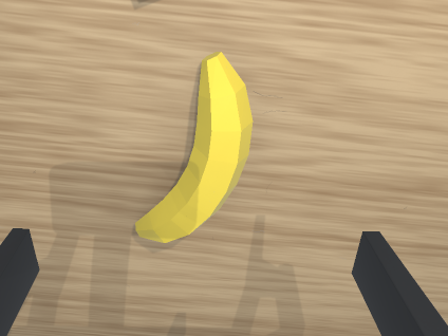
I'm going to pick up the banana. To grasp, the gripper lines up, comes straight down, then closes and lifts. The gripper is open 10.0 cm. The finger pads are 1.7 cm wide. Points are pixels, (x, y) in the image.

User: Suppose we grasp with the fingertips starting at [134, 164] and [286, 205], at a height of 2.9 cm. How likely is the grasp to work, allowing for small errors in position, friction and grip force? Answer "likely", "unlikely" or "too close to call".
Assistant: too close to call
